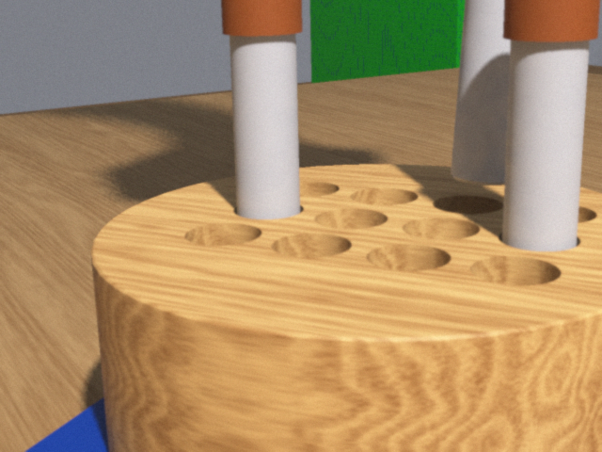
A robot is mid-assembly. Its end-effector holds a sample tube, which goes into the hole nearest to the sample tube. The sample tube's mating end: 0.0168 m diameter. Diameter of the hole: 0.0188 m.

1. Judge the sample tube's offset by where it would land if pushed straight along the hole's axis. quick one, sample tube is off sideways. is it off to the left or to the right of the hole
to the right
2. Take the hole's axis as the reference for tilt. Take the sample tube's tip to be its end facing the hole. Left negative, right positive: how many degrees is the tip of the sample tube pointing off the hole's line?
-3°
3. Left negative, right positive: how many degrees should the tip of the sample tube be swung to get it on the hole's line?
3°
